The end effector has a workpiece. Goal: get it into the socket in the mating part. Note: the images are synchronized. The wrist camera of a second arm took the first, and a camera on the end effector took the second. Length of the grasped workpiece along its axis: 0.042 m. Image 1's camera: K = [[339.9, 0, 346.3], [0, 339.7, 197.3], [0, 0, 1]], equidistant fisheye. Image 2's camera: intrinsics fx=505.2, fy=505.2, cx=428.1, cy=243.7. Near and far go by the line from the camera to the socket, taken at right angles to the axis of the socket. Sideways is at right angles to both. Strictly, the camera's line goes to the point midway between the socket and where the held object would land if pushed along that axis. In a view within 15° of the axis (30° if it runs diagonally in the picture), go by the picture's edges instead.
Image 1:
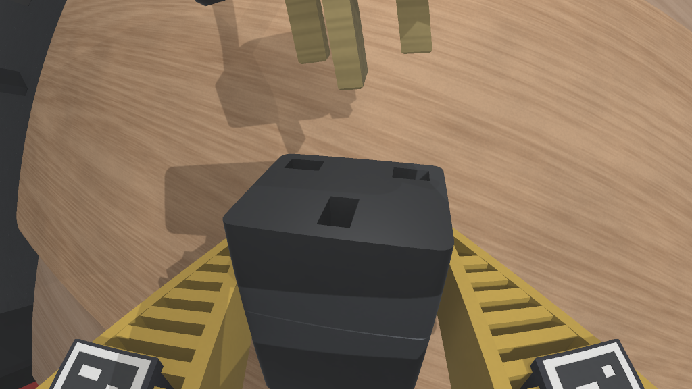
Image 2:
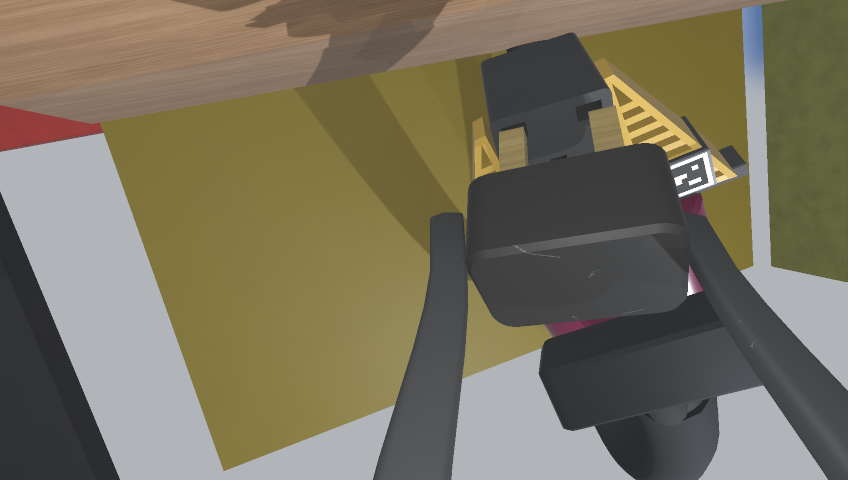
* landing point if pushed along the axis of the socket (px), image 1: (357, 165)
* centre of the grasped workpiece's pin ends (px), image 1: (359, 68)
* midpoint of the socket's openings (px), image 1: (348, 189)
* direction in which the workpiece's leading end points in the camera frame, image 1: [0.15, 0.77, 0.62]
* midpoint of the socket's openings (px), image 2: (556, 148)
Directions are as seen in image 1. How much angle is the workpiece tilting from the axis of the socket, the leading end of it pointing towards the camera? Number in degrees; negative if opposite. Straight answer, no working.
-10.7
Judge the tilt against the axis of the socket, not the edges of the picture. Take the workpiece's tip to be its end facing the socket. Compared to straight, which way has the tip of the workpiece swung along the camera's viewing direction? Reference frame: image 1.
Away from the camera
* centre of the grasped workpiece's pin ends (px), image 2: (562, 150)
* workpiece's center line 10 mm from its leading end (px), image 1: (351, 17)
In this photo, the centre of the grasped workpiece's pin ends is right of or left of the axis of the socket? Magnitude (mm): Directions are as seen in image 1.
1.6 mm right
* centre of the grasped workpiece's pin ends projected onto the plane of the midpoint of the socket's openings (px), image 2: (549, 116)
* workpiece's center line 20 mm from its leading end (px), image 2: (569, 208)
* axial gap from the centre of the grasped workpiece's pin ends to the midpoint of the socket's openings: 19.9 mm
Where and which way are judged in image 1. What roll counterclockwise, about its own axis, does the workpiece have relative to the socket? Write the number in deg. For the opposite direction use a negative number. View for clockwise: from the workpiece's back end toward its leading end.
1.3
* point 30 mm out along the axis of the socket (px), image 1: (350, 13)
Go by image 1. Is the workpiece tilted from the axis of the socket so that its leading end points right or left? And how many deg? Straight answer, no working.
9.2 deg right
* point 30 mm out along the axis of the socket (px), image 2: (576, 206)
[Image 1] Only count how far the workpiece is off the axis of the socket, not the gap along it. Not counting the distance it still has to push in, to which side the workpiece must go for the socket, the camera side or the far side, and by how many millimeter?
To the camera side, 11.1 mm.
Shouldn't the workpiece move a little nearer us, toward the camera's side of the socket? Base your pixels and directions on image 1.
Yes
